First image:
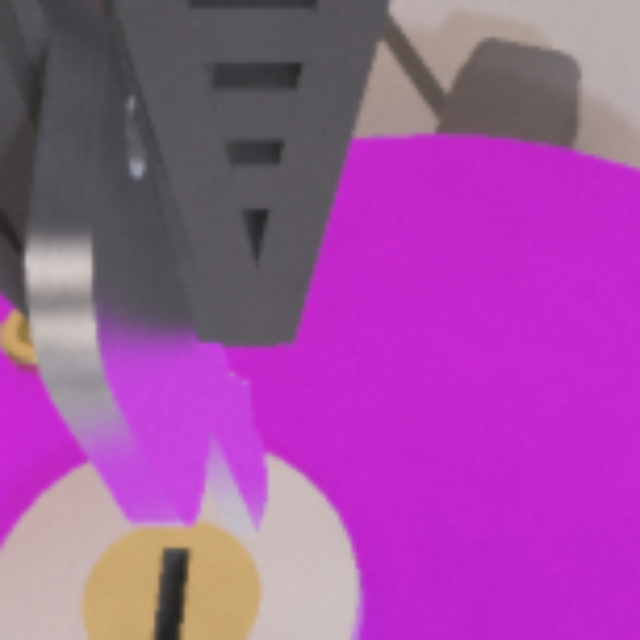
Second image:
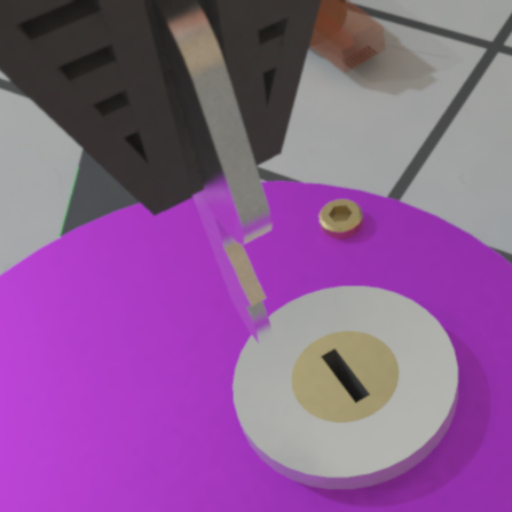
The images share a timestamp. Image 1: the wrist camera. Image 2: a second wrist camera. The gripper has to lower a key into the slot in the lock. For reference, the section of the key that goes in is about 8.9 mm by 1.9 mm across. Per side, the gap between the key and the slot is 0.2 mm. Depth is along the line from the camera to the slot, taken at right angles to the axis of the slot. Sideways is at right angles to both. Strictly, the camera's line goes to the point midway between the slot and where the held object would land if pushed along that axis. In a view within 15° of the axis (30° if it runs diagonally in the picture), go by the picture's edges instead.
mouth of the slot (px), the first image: (171, 598)
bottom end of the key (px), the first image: (254, 491)
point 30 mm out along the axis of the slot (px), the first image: (86, 412)
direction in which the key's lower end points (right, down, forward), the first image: [0.00, 0.35, 0.94]
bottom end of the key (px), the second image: (260, 334)
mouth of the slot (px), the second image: (345, 375)
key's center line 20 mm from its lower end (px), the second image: (217, 213)
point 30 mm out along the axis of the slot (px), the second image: (316, 234)
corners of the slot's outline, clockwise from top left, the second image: (320, 356), (335, 348), (370, 394), (355, 403)
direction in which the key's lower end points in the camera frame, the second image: [0.11, 0.66, 0.75]
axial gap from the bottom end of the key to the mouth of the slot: 18.4 mm
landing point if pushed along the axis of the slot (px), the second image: (285, 411)
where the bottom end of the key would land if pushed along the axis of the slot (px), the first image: (287, 596)
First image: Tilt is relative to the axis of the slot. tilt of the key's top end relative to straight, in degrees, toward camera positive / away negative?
+6°
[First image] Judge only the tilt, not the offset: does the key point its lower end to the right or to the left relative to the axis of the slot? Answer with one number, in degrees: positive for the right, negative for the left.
2
